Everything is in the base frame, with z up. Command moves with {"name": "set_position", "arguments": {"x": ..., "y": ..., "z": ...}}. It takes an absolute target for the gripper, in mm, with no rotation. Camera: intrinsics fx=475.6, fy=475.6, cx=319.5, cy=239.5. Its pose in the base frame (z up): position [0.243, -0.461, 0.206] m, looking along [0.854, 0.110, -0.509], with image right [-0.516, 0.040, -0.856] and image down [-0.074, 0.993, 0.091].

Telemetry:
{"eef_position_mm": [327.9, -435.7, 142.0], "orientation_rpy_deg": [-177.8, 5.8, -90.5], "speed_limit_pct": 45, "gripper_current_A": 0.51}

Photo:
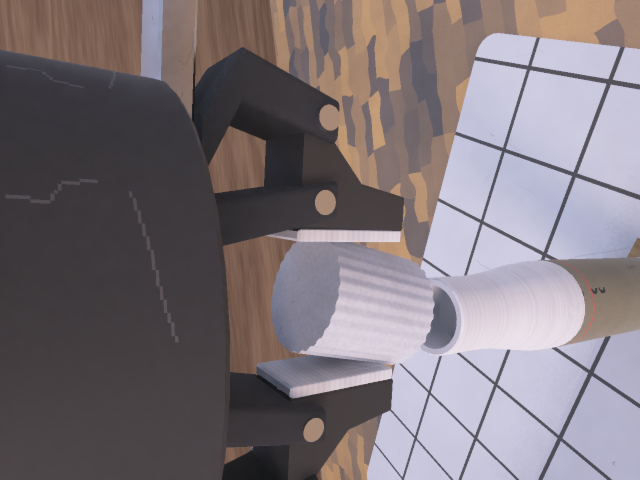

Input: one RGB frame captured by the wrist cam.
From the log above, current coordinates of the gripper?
[327.9, -435.7, 142.0]
